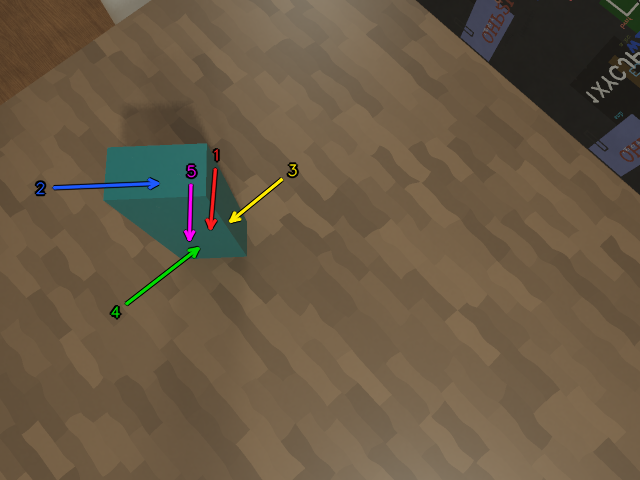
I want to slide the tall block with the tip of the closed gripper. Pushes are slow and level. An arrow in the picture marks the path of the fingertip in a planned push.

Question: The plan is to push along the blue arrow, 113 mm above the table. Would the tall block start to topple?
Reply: Yes.
